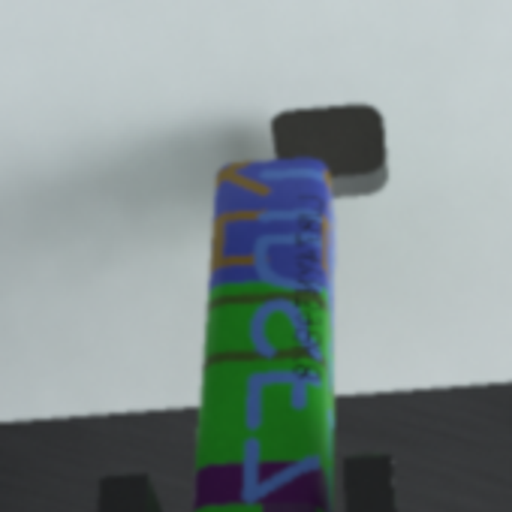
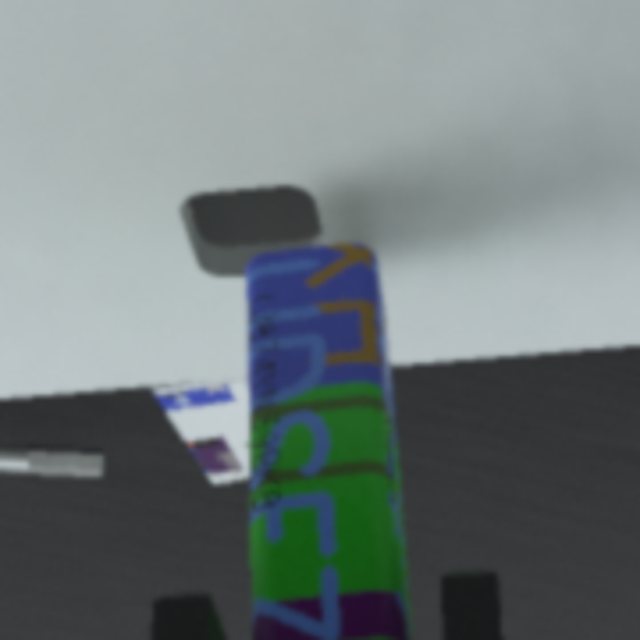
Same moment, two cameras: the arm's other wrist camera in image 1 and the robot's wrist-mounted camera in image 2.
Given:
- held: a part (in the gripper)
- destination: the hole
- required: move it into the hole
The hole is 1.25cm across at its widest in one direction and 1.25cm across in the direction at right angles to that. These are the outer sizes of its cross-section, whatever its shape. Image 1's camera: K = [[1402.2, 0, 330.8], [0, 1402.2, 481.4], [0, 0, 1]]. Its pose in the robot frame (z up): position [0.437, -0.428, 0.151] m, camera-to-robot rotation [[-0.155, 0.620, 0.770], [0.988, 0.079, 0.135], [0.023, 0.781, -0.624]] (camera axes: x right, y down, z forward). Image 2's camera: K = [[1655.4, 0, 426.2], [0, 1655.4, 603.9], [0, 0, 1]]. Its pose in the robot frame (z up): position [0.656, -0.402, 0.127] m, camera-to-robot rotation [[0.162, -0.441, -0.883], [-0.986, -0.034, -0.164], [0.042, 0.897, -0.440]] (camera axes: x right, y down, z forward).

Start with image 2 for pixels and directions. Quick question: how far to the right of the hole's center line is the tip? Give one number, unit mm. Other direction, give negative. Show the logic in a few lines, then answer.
Tip at (317, 288), hole at (255, 233)
Gap along the axis ≈ 6.6 mm
Pushed straight in, it lands at (316, 230)
Its miss has a component of 61.1 px to the right
Scale that way ≈ 10.8 px/mm
Offset = 61.1 / 10.8 = 5.7 mm
=> 5.7
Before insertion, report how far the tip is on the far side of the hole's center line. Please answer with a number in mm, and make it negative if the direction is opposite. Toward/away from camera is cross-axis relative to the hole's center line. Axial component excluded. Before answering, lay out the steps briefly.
Image 2: tip at (317, 288), hole at (255, 233)
Image 1: tip at (277, 195), hole at (329, 154)
Let g be the gap along the axis, d the offset away from image 2's camera, and s the offset to the right in image 2
s ≈ 5.7 mm
In image 2 it looks 4.8 mm out along the axis: 0.78 g + 0.63 d - 0.01 s = 4.8
In image 1 it looks 4.1 mm out along the axis: 0.62 g - 0.78 d - 0.07 s = 4.1
Solving: g = 6.6 mm, d = -0.5 mm
=> -0.5
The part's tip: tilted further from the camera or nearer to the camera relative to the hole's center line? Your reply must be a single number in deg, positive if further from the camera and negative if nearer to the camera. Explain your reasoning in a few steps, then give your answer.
If it were straight, the part would be seen about 53° from end-on
It's seen about 46° from end-on
Its back end leans 53 - 46 = 7° nearer to the camera, so its tip points further from the camera
=> 7
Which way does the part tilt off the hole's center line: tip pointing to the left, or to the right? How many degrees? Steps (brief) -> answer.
Tip at (317, 288)
30 mm back along its center line: (331, 558)
If it were straight, that would be at (321, 581)
The difference has a component of 8.5 px to the right
At about 12.17 px/mm, that's 8.5 / 12.17 = 0.7 mm
Its back end leans asin(0.7 / 30) = 1° that way, so its tip points to the left
=> left, 1°
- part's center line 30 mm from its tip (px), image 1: (267, 430)
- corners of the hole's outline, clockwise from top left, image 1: (264, 111), (382, 101), (389, 193), (279, 203)
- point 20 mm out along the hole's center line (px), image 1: (333, 280)
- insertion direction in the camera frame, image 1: [-0.02, -0.78, 0.62]
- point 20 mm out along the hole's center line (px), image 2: (254, 415)
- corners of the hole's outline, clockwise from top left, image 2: (173, 195), (311, 182), (330, 268), (202, 280)
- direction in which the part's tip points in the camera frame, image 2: [-0.07, -0.84, 0.54]
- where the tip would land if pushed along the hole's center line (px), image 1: (277, 155)
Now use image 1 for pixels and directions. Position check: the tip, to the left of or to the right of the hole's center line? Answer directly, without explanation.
left
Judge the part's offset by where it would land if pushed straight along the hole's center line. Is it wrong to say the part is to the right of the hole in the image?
Yes
